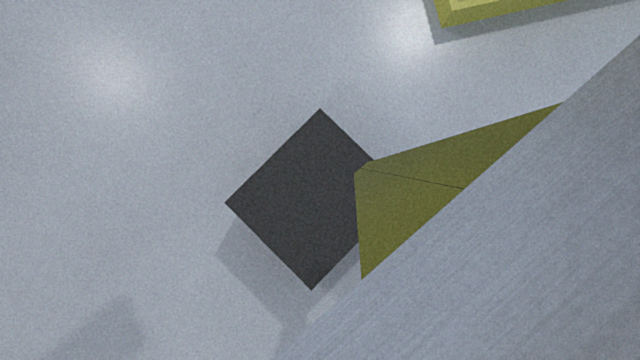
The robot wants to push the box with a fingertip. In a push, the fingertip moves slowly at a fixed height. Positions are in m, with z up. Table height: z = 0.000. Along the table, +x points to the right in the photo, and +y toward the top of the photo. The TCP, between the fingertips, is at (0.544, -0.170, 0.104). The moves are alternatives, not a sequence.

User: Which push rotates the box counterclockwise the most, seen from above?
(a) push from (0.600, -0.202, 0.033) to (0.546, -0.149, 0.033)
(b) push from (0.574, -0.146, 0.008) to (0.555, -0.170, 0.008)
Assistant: (a)

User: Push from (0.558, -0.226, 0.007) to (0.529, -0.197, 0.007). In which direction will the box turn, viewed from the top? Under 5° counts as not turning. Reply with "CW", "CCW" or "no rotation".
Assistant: CW

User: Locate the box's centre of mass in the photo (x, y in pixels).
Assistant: (316, 200)

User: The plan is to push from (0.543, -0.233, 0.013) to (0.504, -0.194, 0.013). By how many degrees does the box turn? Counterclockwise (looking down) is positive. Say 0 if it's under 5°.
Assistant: -33

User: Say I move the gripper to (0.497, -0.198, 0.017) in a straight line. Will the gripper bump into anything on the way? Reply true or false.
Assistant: true

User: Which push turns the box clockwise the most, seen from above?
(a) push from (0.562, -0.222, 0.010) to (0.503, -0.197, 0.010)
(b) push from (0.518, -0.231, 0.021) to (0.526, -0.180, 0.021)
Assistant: (a)

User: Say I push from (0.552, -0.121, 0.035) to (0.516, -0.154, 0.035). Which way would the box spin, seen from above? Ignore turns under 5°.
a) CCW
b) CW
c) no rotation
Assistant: a
